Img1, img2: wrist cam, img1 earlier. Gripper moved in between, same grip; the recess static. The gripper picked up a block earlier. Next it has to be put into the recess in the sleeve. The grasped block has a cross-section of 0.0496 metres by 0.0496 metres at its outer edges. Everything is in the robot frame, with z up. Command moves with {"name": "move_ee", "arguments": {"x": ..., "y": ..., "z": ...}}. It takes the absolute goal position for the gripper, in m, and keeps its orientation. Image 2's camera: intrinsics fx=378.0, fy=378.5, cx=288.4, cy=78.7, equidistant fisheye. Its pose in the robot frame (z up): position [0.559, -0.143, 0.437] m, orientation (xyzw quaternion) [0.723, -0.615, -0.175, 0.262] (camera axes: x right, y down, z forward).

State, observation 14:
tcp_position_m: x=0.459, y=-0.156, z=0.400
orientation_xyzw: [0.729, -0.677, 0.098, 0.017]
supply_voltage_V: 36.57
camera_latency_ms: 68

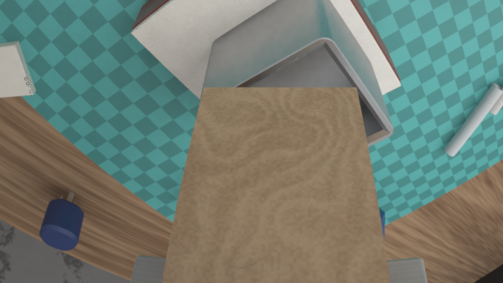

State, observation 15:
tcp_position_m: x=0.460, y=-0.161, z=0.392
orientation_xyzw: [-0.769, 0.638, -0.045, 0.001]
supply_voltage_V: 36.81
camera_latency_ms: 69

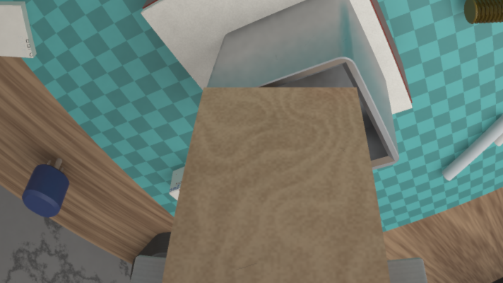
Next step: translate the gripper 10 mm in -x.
{"name": "move_ee", "arguments": {"x": 0.450, "y": -0.161, "z": 0.392}}
